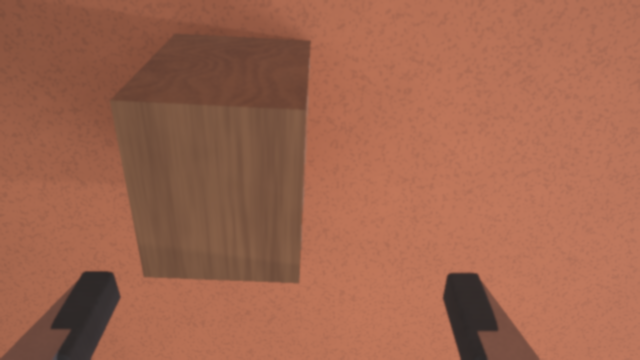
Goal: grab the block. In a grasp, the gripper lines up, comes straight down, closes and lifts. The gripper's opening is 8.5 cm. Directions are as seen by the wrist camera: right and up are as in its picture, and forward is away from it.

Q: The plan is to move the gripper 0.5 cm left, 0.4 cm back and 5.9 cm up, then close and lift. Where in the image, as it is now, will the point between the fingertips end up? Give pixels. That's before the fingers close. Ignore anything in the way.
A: (260, 55)

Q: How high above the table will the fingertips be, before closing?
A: 1.5 cm

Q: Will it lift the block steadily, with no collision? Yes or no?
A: Yes
